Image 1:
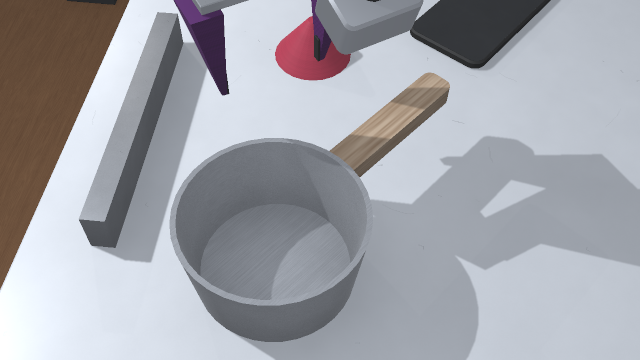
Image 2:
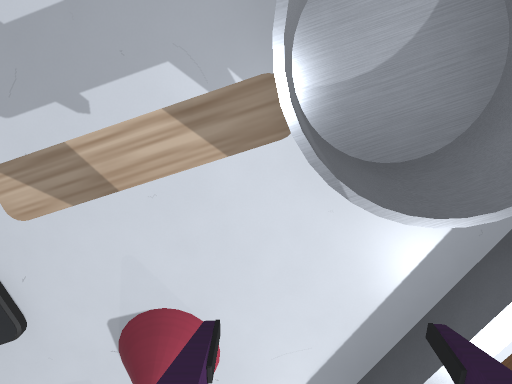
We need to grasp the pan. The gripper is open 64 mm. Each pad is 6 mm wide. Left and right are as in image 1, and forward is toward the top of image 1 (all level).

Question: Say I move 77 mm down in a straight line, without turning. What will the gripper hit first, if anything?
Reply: Nothing
